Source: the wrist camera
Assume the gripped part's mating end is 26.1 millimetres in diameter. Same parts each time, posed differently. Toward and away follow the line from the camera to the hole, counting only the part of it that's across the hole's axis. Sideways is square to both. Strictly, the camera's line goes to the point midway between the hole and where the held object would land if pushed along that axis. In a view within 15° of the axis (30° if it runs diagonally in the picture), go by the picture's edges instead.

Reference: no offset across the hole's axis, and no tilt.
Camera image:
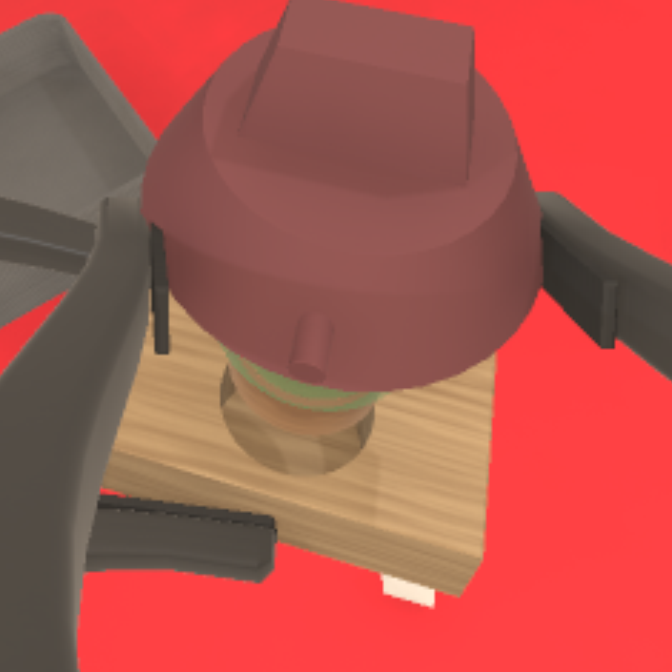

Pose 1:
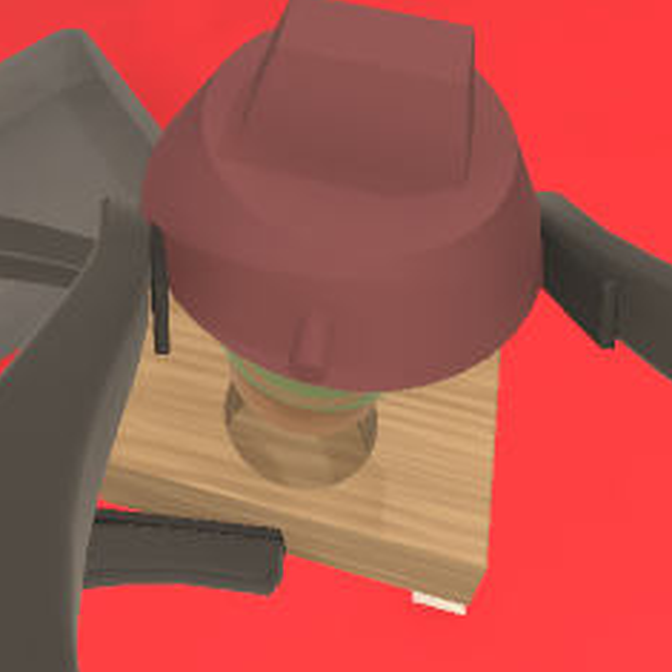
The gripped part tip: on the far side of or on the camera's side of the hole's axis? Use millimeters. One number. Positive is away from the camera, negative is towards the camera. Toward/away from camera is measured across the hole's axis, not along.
0.4

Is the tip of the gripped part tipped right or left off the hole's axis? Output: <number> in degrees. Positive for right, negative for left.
-3

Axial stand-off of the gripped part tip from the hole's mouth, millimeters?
16.9 mm

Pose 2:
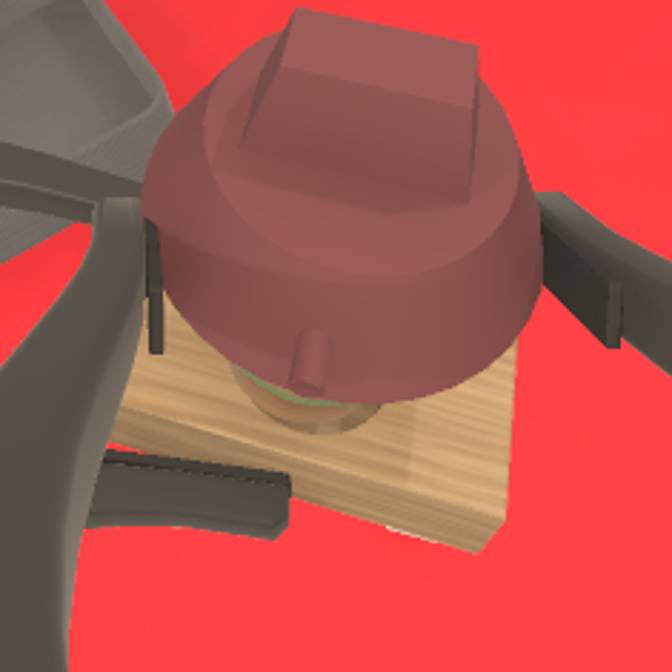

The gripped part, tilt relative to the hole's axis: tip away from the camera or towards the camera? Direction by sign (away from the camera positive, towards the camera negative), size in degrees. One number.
0

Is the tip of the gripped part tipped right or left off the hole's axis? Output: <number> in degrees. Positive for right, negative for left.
0

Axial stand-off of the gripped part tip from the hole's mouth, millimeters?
1.5 mm

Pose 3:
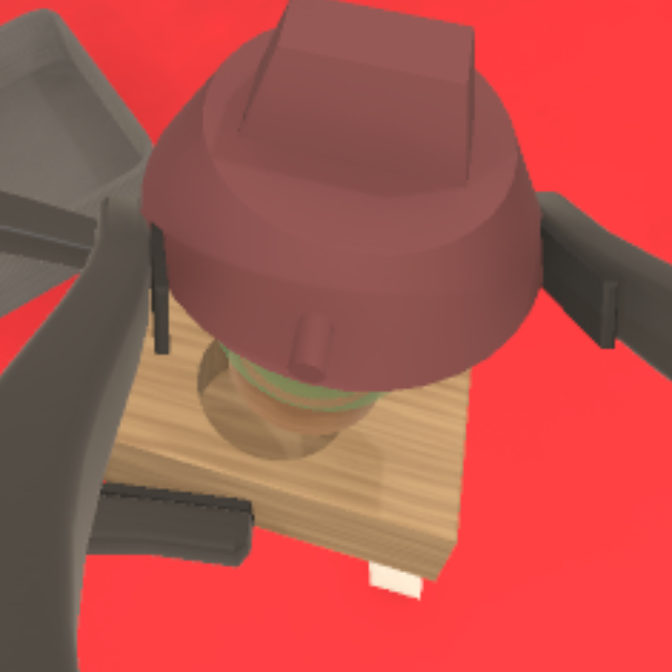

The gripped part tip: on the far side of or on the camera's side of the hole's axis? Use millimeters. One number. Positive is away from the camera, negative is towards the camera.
-1.1

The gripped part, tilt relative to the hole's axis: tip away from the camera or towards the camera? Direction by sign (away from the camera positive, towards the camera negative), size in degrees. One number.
0

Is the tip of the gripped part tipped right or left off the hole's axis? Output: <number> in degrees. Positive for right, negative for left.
0

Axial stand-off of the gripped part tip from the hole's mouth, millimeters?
11.9 mm

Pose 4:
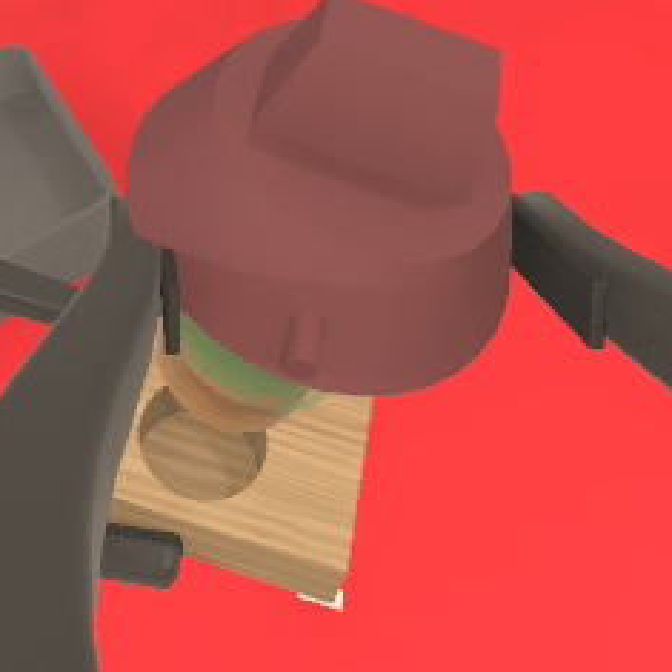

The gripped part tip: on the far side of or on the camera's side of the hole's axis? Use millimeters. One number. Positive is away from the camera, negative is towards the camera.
-10.8

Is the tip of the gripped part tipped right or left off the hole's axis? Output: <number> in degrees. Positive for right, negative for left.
-10

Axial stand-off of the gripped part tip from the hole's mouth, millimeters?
53.5 mm

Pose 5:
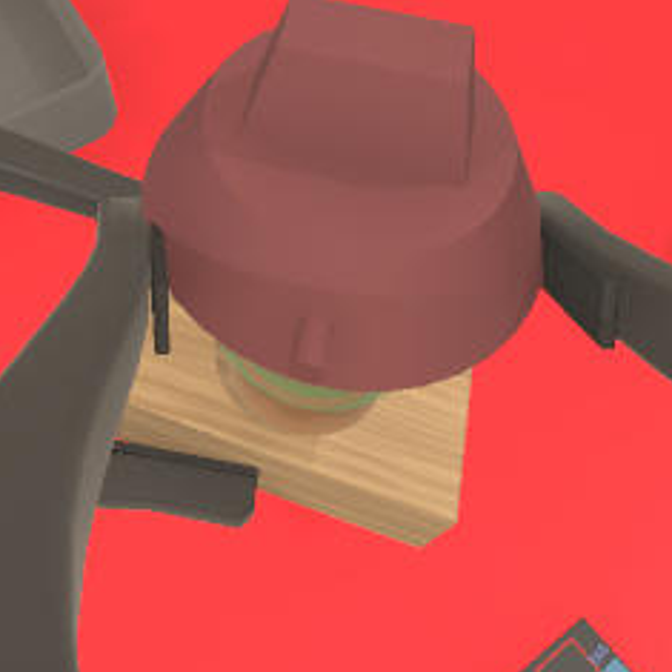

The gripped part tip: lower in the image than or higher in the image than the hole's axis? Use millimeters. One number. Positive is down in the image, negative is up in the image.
6.1

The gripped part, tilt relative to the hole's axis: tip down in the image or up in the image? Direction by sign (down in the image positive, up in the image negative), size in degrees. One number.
7

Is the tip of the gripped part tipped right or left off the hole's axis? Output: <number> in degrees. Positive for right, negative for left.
8

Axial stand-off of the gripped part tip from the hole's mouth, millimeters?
13.2 mm

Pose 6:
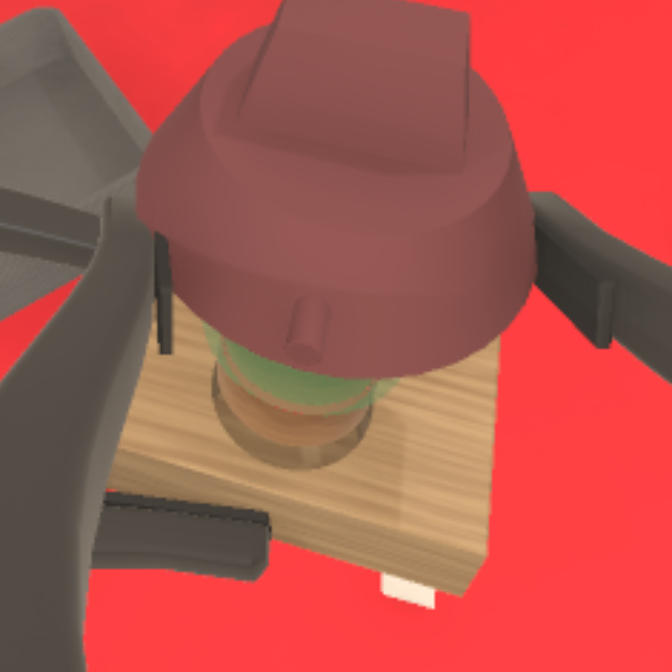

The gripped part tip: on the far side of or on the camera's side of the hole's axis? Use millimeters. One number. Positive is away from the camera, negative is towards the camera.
0.1

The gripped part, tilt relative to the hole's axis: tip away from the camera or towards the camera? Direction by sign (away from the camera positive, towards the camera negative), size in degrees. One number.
-4

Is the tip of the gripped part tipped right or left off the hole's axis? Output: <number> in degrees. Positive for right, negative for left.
-1

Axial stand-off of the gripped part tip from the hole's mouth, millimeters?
4.7 mm

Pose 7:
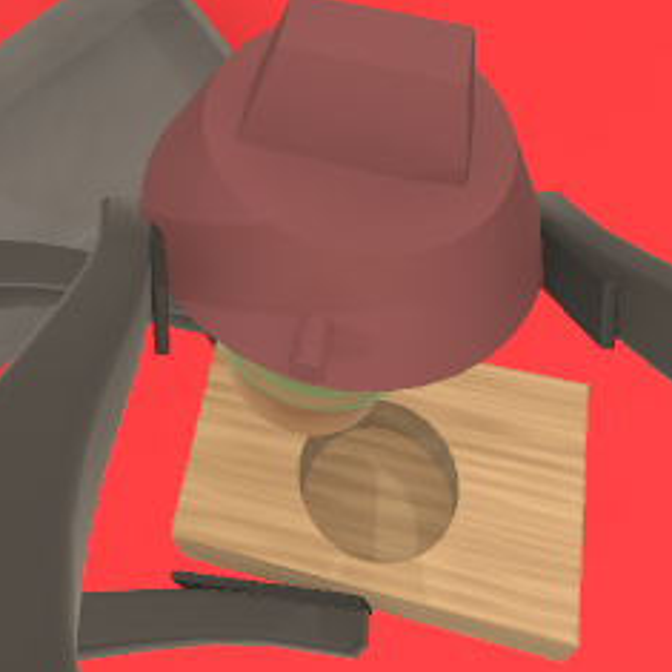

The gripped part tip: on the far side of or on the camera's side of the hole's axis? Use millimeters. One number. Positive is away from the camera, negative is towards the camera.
13.2

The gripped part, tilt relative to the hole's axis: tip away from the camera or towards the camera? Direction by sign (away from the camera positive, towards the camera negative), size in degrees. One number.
-8

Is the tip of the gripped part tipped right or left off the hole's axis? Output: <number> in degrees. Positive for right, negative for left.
-10

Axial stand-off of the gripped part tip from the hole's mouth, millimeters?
Hard to tell when looking along the axis: roughly 3 to 24 mm. A side view would settle it.
